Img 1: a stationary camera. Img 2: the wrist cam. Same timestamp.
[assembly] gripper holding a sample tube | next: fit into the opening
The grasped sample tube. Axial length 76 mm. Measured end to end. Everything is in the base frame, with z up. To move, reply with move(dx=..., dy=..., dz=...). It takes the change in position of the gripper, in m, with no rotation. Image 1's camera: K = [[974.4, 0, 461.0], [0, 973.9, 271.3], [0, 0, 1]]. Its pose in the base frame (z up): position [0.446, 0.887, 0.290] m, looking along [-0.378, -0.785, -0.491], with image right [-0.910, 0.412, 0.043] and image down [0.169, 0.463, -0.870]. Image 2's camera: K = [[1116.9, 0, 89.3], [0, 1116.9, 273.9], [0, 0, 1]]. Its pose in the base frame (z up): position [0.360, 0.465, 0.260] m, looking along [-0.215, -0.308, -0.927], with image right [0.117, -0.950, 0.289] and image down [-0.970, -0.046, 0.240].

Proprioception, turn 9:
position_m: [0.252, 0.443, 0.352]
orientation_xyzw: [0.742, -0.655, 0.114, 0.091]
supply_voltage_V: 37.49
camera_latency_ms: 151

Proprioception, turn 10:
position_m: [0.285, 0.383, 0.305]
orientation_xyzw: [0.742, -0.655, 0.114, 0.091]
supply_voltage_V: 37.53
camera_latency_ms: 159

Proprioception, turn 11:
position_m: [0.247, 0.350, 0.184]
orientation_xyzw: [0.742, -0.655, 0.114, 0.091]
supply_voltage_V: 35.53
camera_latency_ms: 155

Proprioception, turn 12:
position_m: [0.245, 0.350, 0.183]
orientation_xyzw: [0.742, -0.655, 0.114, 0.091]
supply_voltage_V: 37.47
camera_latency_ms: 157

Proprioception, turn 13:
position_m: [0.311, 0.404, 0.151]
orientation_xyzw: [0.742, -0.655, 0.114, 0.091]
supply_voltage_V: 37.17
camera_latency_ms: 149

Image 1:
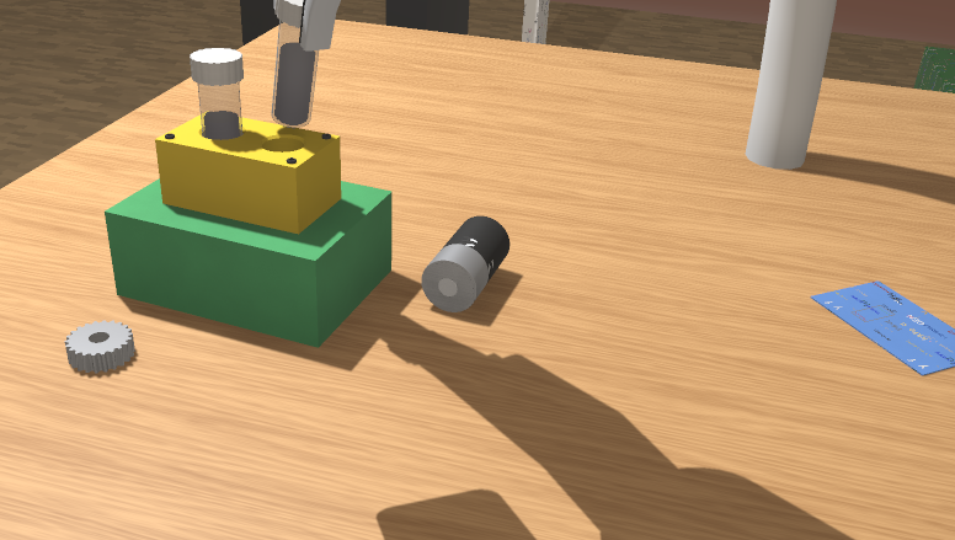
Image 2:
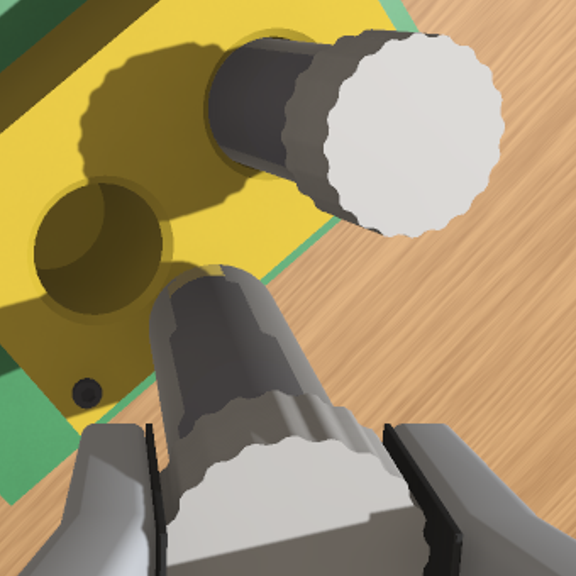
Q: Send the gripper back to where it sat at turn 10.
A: move(dx=-0.026, dy=-0.021, dz=0.154)
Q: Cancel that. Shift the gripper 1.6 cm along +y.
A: move(dx=0.000, dy=0.016, dz=0.000)
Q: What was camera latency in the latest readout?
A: 149 ms
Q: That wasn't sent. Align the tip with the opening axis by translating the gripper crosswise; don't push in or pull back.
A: move(dx=0.010, dy=0.019, dz=0.000)
